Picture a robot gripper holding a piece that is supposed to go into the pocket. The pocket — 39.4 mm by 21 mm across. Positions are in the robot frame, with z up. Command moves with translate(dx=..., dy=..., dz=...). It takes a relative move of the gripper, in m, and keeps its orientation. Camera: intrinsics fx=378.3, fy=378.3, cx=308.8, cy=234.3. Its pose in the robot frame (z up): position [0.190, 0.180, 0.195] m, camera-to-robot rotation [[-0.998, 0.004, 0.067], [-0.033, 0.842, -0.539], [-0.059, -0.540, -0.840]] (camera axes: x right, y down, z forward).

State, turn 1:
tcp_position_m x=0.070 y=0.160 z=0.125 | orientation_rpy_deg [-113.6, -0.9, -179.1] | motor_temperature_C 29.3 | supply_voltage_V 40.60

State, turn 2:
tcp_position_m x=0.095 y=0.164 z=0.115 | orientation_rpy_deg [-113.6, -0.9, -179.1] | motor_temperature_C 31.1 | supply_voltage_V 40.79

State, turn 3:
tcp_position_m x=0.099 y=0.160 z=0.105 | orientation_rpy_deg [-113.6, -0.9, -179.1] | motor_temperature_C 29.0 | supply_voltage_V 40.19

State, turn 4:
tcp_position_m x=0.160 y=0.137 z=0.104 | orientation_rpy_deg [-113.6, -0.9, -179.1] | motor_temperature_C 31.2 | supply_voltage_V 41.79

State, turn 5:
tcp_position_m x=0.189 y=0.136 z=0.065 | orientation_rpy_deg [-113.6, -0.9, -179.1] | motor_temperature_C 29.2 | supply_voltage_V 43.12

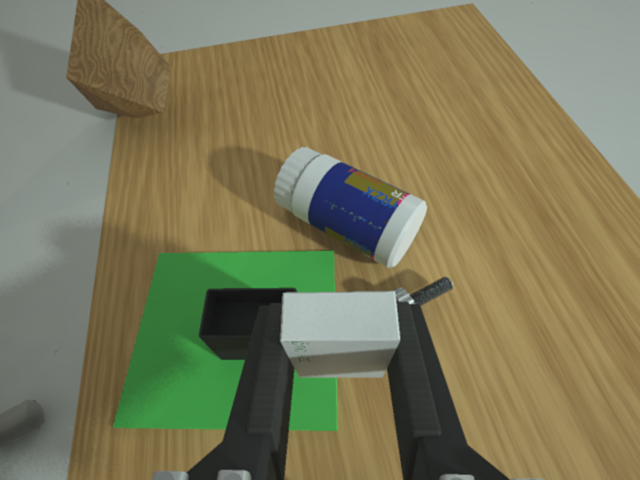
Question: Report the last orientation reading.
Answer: [-113.6, -0.9, -179.1]
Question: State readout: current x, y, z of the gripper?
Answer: x=0.189 y=0.136 z=0.065
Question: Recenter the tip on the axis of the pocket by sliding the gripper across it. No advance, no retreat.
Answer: translate(dx=0.040, dy=-0.020, dz=0.000)
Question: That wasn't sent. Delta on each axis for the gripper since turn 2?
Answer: x=0.094 y=-0.028 z=-0.050
